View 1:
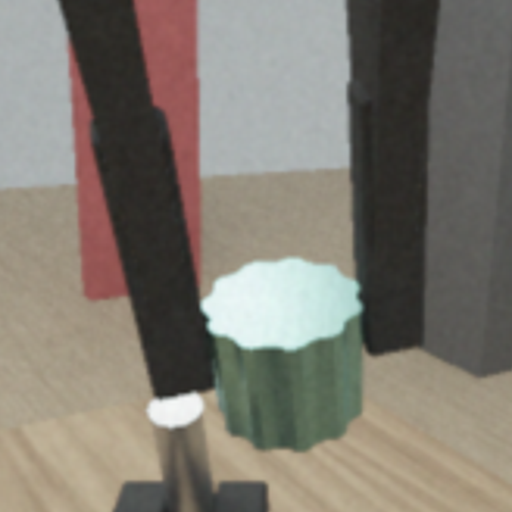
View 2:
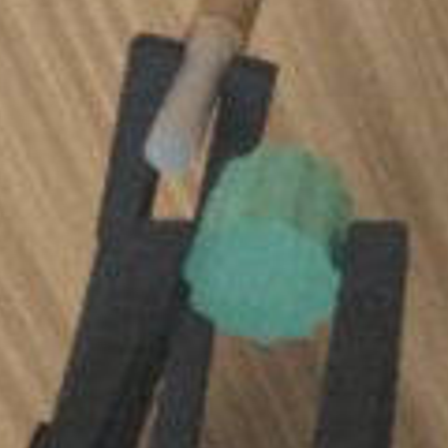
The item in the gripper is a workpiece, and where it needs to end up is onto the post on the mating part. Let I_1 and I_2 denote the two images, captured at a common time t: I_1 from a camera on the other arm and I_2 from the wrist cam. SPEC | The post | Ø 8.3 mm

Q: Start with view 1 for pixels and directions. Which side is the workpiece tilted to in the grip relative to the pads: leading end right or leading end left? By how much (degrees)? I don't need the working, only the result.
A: Left, 1°
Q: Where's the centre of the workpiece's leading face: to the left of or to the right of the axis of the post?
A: Right
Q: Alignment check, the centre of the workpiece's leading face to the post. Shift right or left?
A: Left
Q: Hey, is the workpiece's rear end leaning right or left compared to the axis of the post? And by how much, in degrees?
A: Left, 1°
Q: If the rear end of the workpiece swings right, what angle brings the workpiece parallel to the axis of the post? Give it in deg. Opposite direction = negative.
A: +1
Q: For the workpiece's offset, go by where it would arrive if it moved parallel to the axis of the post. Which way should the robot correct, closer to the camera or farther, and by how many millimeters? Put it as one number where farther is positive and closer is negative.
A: +6.3 mm
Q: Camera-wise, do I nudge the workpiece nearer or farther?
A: farther
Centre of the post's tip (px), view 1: (175, 407)
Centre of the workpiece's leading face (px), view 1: (292, 402)
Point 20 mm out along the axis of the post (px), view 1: (157, 304)
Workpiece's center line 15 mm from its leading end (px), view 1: (284, 323)
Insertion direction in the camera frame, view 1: [0.00, 0.80, 0.60]
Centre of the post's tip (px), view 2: (171, 152)
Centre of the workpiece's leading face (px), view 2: (283, 204)
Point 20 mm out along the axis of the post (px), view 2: (139, 233)
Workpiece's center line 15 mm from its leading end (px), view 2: (267, 266)
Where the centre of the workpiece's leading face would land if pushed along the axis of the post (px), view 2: (285, 191)
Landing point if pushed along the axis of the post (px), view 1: (293, 419)
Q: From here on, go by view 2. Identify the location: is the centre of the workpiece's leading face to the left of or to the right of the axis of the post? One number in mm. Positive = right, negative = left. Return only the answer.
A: +19.0
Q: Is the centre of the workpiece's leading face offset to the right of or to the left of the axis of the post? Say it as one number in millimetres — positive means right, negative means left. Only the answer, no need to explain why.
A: +19.0
